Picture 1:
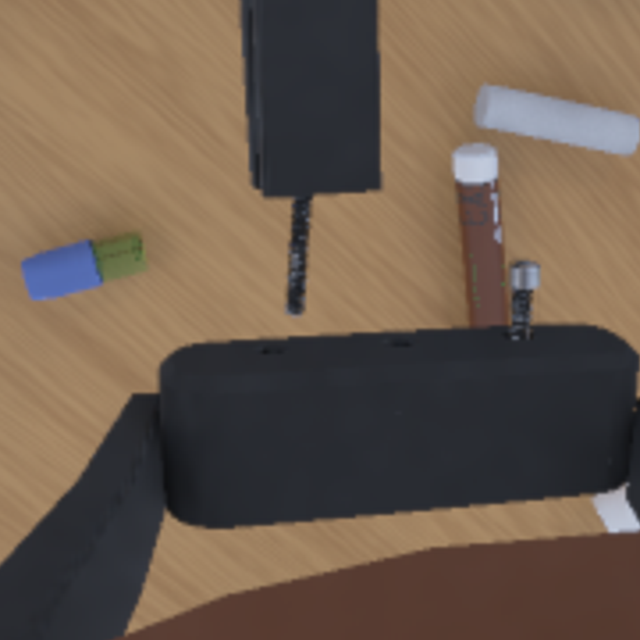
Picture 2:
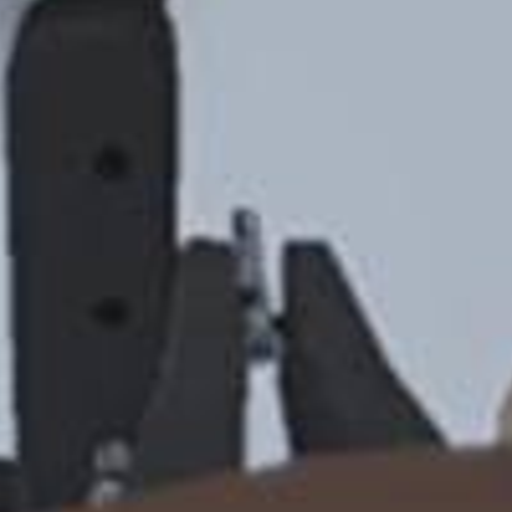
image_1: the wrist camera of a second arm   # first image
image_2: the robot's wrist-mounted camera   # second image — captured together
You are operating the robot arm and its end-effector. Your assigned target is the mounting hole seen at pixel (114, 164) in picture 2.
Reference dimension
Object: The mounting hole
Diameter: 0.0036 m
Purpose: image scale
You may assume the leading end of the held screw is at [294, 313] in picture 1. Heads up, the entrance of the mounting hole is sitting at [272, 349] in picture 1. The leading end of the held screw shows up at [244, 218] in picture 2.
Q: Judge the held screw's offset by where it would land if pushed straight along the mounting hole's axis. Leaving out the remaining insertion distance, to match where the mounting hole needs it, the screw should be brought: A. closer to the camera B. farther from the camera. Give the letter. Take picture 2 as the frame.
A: A
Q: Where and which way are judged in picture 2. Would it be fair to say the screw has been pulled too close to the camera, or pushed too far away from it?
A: pushed
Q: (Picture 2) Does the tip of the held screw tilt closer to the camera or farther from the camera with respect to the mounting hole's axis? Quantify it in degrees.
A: Closer, 4°
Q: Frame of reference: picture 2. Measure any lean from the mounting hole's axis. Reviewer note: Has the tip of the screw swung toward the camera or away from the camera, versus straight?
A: The tip has swung 4° toward the camera.
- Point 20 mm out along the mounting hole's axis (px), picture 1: [270, 193]
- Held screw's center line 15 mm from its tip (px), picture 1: [301, 207]
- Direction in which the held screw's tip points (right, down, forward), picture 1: [-0.07, 0.93, 0.36]
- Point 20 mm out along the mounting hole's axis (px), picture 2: [110, 239]
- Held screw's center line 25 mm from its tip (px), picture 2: [259, 340]
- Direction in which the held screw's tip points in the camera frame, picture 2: [0.00, -0.49, 0.87]
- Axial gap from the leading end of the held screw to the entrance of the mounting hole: 0.9 mm
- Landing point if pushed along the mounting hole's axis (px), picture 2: [243, 214]
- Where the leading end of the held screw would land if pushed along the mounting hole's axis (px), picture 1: [294, 320]
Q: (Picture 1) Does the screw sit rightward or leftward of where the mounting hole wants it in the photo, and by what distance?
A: Rightward, 3.0 mm
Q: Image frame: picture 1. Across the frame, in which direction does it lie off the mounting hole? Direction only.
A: right
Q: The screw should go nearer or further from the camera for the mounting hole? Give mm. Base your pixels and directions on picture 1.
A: Nearer, 14.1 mm.
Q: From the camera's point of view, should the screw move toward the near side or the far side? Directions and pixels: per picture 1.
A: Toward the near side.
